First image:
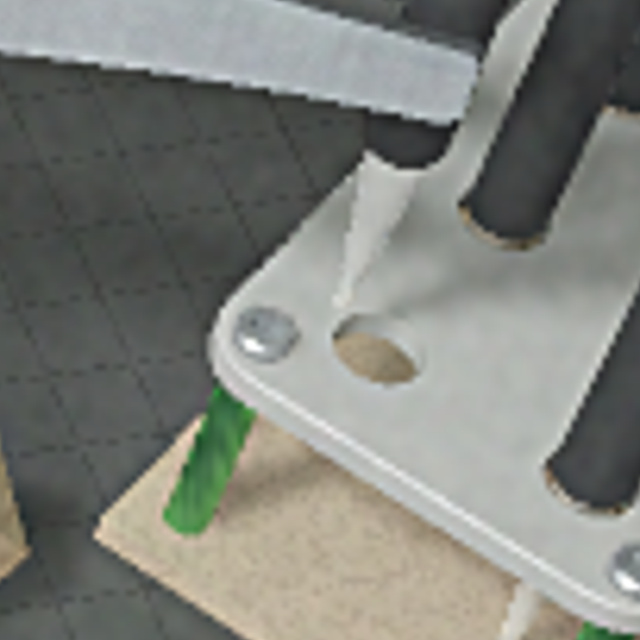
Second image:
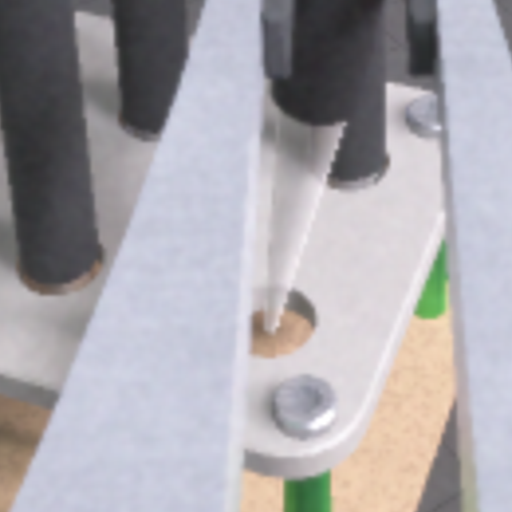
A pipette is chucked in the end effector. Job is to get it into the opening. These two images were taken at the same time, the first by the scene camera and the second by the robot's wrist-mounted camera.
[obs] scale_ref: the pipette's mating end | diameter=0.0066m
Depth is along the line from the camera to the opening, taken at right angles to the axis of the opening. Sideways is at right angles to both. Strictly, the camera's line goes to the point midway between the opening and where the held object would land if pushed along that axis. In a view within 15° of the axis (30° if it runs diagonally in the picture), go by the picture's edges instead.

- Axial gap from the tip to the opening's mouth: 5.0 mm
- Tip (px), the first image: (342, 303)
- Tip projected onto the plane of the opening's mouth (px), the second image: (271, 361)
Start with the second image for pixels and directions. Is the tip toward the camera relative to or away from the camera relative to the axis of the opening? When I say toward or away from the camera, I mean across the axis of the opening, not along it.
Toward
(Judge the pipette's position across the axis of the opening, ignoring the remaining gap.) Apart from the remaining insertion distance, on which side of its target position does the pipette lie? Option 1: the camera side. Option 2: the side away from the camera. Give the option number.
1
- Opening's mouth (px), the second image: (271, 320)
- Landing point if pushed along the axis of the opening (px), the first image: (329, 333)
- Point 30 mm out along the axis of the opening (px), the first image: (464, 161)
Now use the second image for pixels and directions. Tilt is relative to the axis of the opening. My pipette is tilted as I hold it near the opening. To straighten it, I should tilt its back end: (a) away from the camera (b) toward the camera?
a
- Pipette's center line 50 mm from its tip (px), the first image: (444, 31)
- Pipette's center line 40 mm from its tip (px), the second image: (328, 28)
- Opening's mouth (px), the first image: (380, 348)
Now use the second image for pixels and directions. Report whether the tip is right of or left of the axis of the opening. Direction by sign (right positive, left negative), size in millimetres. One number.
-0.2
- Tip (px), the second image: (269, 327)
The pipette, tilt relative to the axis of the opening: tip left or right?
Left
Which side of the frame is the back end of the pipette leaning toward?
Right
